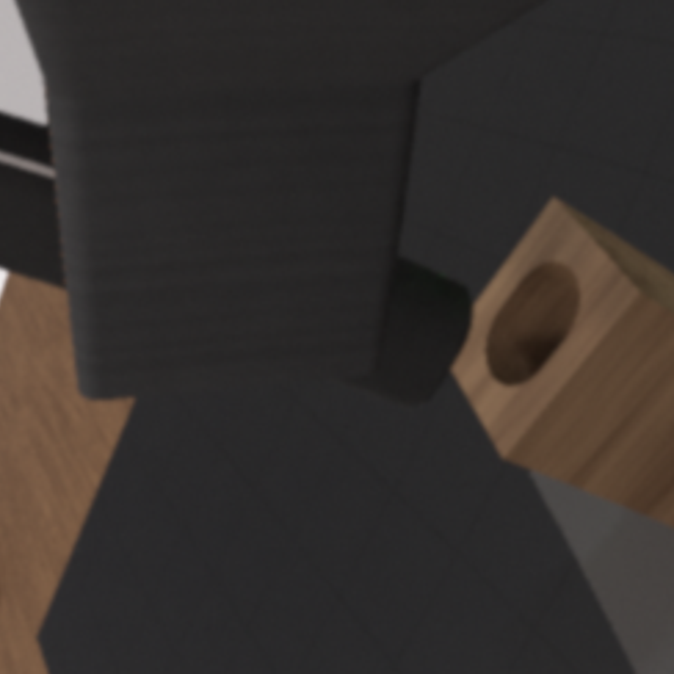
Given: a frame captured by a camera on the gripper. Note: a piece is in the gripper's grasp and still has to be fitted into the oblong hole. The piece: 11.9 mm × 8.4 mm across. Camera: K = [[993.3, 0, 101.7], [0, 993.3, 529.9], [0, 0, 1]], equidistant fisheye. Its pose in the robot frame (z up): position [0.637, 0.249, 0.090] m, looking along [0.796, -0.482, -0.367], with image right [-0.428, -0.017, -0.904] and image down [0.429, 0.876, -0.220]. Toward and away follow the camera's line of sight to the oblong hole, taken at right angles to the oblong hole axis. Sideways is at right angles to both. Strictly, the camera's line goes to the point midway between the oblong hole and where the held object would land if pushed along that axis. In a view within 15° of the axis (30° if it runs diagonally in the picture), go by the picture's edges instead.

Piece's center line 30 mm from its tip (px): (101, 223)

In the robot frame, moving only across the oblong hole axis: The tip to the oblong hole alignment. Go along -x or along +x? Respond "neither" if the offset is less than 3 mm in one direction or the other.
neither
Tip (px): (440, 348)
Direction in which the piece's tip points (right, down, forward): [0.94, 0.28, 0.18]

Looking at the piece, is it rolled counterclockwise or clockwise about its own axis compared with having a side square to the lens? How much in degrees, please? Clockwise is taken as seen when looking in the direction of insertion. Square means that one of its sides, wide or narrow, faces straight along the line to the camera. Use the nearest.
Clockwise, 22.4 deg
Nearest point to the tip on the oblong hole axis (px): (423, 270)
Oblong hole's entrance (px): (531, 323)
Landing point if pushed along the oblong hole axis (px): (551, 398)
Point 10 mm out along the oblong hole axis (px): (457, 287)

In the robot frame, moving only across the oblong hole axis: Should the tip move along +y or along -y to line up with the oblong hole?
-y

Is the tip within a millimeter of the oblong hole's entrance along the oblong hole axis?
No

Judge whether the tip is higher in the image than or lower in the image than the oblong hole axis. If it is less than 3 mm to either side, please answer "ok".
Lower
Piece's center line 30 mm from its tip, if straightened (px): (118, 222)

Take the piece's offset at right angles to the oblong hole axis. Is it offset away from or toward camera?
Toward
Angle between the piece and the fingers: 67.3 deg
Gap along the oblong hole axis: 14 mm

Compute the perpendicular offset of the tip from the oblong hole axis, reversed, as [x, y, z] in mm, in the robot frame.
[-0.2, -8.9, 0.0]

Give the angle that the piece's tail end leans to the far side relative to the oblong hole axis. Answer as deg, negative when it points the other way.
11.3

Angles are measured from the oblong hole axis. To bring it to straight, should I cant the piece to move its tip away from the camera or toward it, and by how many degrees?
Tip away from the camera, 11.3°

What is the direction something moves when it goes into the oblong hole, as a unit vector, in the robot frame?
[0.00, 0.00, -1.00]
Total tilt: 11.4 deg
